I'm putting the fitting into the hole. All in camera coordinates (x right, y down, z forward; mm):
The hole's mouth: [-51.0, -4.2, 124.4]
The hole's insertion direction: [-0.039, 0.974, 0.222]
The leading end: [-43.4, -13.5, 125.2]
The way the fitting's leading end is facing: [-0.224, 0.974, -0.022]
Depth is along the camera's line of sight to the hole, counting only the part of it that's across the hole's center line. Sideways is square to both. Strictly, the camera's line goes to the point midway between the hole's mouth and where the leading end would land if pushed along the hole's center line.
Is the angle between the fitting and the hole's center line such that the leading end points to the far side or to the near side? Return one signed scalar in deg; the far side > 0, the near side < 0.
-9.4
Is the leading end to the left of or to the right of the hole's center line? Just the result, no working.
Right
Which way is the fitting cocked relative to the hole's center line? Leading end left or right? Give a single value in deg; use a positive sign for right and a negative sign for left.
-15.0
